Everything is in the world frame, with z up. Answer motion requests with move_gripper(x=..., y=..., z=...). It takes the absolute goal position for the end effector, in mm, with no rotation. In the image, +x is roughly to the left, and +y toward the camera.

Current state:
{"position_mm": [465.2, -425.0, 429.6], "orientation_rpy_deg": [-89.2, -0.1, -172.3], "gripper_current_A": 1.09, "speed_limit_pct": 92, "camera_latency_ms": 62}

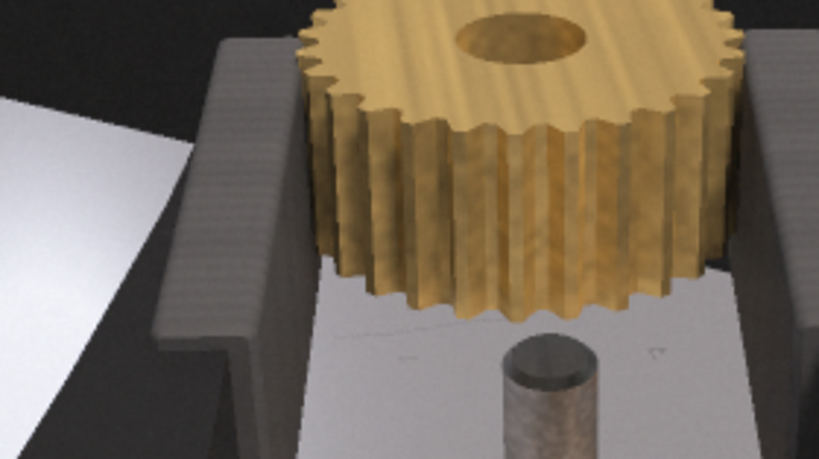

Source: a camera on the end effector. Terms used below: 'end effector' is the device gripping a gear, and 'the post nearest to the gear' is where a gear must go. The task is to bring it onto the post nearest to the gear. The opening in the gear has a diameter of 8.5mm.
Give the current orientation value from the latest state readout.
[-89.2, -0.1, -172.3]
